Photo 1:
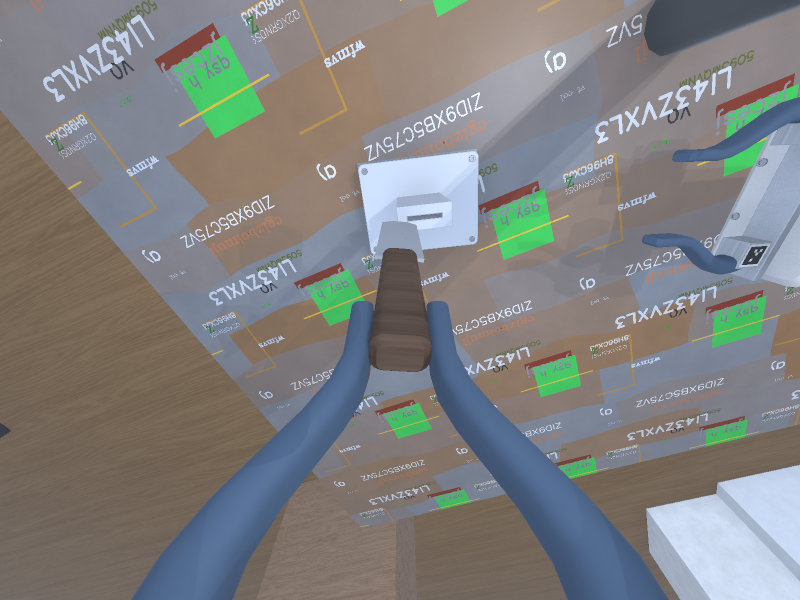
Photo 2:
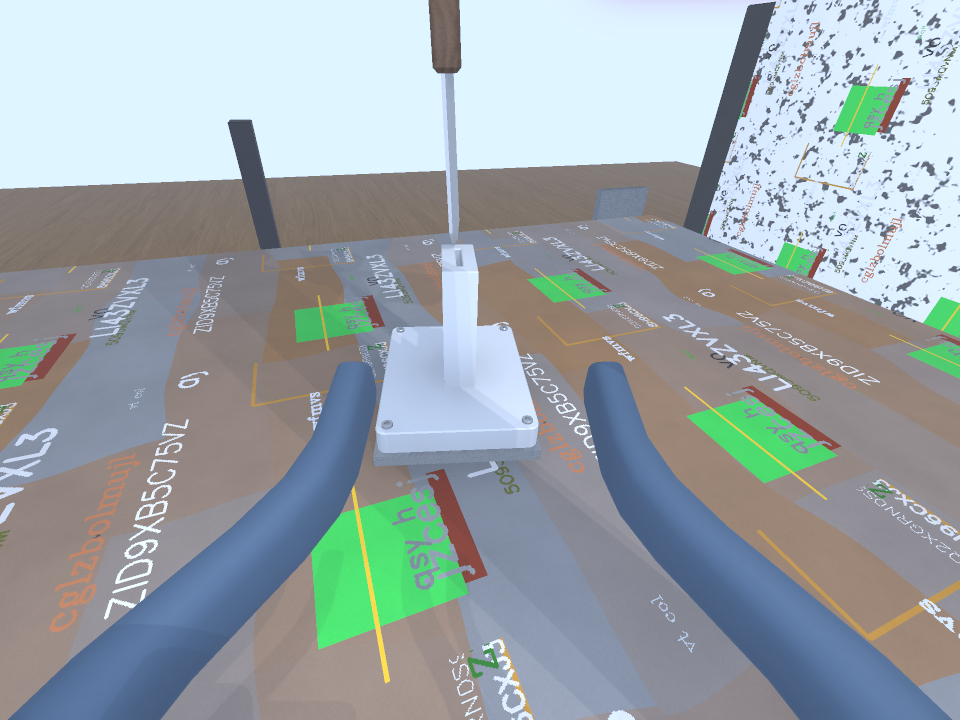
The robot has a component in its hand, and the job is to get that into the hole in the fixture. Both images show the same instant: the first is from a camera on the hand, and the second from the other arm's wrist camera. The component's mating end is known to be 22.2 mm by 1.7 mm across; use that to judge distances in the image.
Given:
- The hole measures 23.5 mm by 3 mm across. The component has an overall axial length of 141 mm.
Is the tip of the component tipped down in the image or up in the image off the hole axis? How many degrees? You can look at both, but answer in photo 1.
Up, 2°
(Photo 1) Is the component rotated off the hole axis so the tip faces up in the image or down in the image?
Up
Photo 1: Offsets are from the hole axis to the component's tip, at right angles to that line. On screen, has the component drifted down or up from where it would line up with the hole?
Down
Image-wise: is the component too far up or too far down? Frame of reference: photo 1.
Too far down
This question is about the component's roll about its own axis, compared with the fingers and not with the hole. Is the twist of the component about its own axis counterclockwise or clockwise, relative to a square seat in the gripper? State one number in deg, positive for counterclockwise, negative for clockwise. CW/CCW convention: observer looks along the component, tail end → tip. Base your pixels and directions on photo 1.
-5
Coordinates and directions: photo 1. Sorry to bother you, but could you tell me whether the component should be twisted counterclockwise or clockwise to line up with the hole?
Counterclockwise
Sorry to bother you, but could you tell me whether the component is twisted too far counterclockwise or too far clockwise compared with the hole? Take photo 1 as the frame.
Clockwise
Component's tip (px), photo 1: (399, 222)
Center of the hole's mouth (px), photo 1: (424, 217)
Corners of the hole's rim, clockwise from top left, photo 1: (407, 216), (442, 213), (442, 217), (407, 221)
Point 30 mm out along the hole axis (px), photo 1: (428, 225)
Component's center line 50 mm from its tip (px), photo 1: (399, 243)
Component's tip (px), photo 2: (455, 242)
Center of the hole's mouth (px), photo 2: (458, 257)
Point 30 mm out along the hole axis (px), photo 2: (458, 192)
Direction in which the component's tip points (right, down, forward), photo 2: [0.01, 0.83, 0.56]
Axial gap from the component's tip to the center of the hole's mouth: 1.6 mm
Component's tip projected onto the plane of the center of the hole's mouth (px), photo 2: (455, 245)
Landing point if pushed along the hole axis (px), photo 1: (399, 221)
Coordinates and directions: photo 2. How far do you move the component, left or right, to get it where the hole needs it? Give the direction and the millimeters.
1.7 mm right
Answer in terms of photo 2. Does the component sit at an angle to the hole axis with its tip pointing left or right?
Right
